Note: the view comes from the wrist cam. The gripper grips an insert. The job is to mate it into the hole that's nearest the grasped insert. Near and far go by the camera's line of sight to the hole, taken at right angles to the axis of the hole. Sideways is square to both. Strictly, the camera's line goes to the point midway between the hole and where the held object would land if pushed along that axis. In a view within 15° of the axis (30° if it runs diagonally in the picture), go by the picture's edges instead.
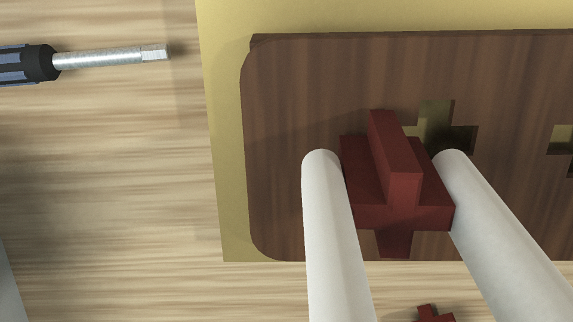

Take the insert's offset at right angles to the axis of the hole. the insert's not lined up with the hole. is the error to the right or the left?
to the left
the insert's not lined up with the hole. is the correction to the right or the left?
to the right
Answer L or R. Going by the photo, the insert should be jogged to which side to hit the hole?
R
